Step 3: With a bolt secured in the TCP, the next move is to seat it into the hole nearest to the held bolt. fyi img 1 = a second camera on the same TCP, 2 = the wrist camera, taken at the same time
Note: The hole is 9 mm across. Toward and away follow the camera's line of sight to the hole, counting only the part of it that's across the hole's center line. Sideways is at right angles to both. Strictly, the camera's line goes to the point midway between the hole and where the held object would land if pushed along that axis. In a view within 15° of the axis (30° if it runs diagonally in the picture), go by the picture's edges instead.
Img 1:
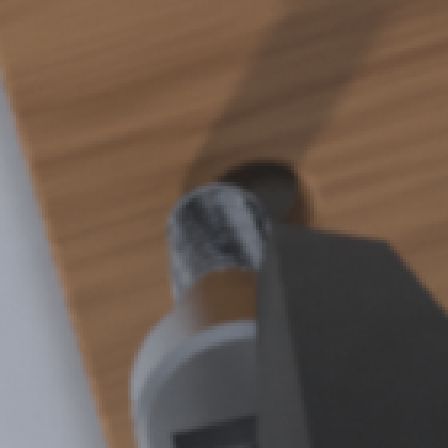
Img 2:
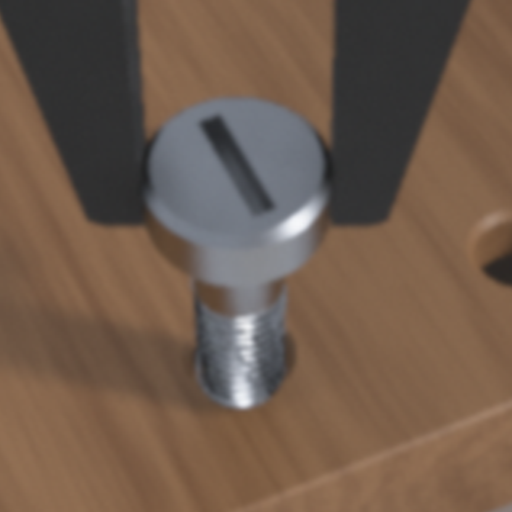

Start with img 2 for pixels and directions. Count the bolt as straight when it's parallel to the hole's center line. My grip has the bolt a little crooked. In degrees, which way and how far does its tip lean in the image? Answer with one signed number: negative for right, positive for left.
2.2°
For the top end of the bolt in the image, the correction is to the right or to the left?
left
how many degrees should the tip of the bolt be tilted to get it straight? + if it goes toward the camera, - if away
+9.1°
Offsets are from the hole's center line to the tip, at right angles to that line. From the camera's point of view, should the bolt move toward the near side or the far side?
Toward the far side.
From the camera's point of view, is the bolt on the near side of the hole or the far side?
The near side.
